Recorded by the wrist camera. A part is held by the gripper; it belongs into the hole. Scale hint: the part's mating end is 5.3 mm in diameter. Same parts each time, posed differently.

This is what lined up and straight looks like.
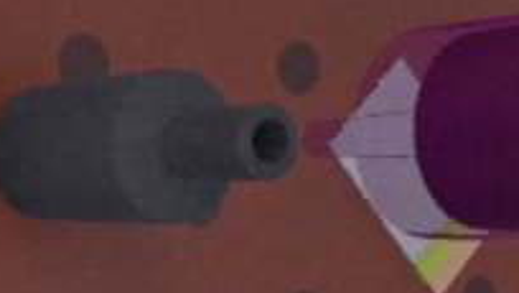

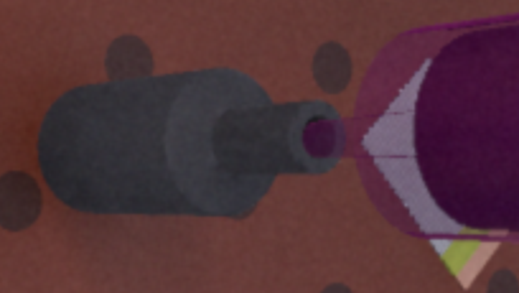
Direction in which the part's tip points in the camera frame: [-0.51, -0.03, 0.86]

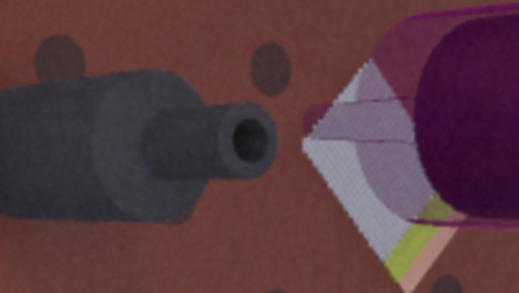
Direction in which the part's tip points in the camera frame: [-0.51, -0.06, 0.86]

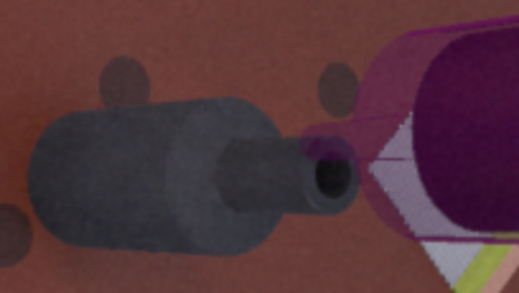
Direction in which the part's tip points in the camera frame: [-0.52, -0.03, 0.86]
